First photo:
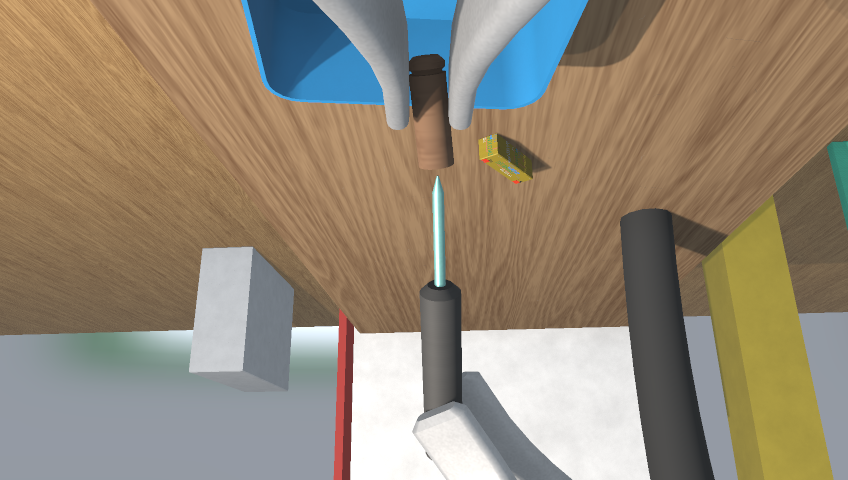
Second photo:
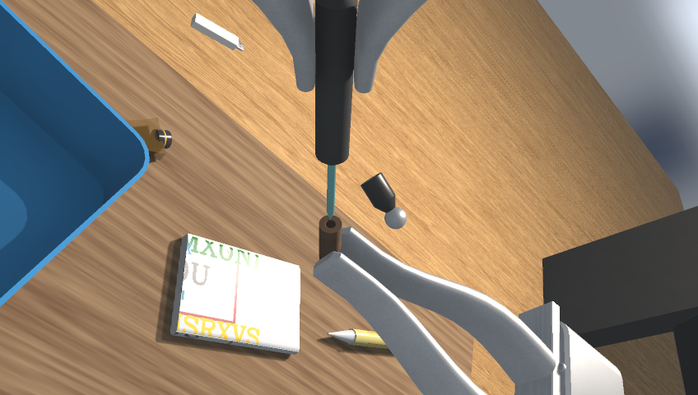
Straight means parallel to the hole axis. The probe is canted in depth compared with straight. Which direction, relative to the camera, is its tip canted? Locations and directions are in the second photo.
Toward the camera
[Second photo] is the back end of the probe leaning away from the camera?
yes
